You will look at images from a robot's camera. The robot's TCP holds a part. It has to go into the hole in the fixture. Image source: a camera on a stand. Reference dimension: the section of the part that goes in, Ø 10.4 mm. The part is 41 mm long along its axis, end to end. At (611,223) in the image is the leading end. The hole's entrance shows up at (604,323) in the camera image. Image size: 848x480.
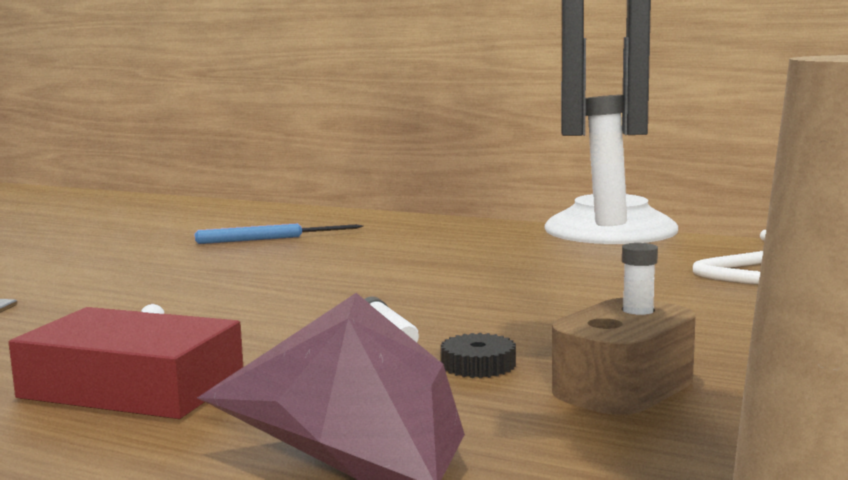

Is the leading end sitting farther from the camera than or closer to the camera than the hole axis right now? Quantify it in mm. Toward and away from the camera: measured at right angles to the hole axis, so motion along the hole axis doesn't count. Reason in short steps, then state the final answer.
Leading end at (611,223), hole at (604,323)
Gap along the axis ≈ 37.1 mm
Pushed straight in, it lands at (609,332)
Its miss has a component of 8.8 px closer to the camera
Scale that way ≈ 0.91 px/mm
Offset = 8.8 / 0.91 = 9.7 mm
Answer: 9.7 mm closer
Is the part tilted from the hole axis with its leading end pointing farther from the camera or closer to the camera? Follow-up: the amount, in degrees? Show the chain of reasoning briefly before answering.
If it were straight, the part would be seen about 78° from end-on
It's seen about 81° from end-on
Its upper end leans 81 - 78 = 3° farther from the camera, so its leading end points closer to the camera
Answer: 3° closer
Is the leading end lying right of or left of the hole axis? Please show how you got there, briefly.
Leading end at (611,223), hole at (604,323)
Gap along the axis ≈ 37.1 mm
Pushed straight in, it lands at (609,332)
Its miss has a component of 4.3 px right
Scale that way ≈ 3.0 px/mm
Offset = 4.3 / 3.0 = 1.4 mm
Answer: right
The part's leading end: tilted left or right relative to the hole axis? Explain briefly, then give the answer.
Leading end at (611,223)
30 mm back along its center line: (605,131)
If it were straight, that would be at (613,131)
The difference has a component of 7.5 px left
At about 3.18 px/mm, that's 7.5 / 3.18 = 2.4 mm
Its upper end leans asin(2.4 / 30) = 5° that way, so its leading end points right
Answer: right
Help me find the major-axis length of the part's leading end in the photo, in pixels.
29
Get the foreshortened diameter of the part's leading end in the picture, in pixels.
5
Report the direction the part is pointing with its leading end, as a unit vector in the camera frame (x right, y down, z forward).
[0.09, 0.98, 0.17]
